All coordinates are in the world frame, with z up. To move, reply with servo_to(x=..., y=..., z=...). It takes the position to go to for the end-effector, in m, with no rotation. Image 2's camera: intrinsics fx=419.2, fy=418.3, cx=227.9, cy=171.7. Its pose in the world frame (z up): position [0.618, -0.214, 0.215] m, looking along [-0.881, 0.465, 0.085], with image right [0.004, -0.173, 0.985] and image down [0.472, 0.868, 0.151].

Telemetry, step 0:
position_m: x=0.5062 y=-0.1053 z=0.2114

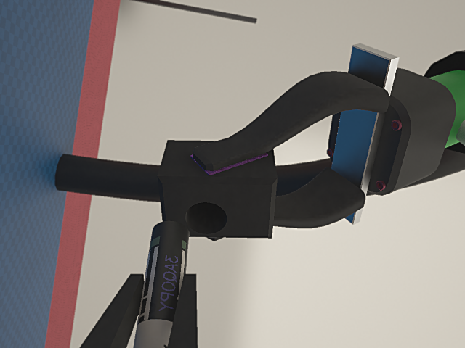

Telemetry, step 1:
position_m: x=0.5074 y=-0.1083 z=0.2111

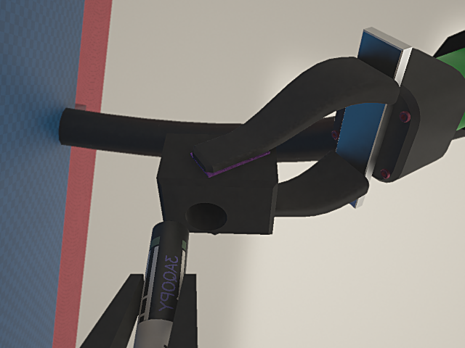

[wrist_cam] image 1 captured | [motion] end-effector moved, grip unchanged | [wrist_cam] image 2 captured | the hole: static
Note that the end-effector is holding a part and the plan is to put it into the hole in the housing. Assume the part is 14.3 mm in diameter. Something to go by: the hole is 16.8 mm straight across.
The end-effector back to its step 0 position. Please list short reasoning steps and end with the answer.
Now at x=0.5074 y=-0.1083 z=0.2111
Move by x=-0.0012 y=0.0030 z=0.0003
x: 0.5074 - 0.0012 = 0.5062
y: -0.1083 + 0.0030 = -0.1053
z: 0.2111 + 0.0003 = 0.2114
So: servo_to(x=0.5062, y=-0.1053, z=0.2114)
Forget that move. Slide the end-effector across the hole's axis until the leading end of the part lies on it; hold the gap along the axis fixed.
servo_to(x=0.5080, y=-0.1109, z=0.2241)
